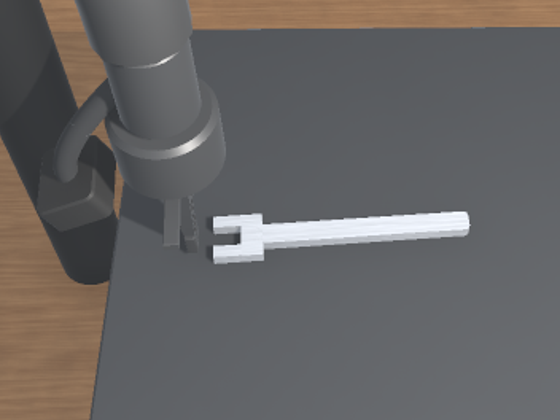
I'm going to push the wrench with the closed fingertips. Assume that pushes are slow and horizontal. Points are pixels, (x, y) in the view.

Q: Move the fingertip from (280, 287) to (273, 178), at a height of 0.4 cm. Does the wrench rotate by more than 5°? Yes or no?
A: Yes
